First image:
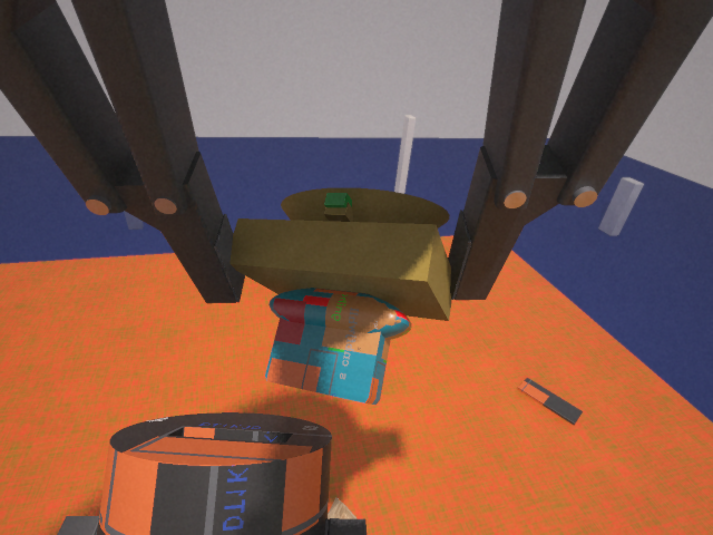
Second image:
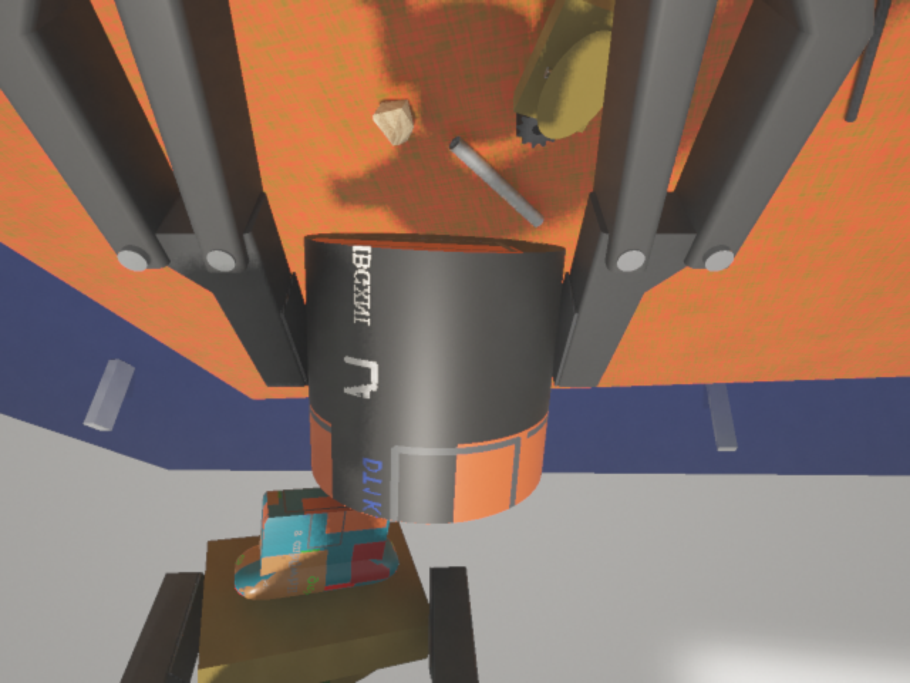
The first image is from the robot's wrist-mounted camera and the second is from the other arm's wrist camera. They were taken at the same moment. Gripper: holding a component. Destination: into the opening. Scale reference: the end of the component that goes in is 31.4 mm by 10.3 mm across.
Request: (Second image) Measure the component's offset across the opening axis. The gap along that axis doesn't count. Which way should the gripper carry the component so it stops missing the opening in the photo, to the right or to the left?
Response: It should carry it to the right.
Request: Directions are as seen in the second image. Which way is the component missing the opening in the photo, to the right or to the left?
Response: It's missing it to the left.
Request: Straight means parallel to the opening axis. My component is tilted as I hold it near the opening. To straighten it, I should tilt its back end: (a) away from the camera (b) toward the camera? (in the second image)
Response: b
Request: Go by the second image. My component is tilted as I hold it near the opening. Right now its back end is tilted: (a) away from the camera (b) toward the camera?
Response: a
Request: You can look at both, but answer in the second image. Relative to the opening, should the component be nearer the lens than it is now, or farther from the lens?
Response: Nearer
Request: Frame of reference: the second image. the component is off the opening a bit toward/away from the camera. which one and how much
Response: away, 3.2 mm
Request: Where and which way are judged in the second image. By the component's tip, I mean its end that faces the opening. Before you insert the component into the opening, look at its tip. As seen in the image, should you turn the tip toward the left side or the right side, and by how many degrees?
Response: The left side, 8 degrees
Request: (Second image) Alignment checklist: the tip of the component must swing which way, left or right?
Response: left
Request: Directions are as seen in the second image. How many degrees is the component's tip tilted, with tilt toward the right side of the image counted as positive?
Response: 8°
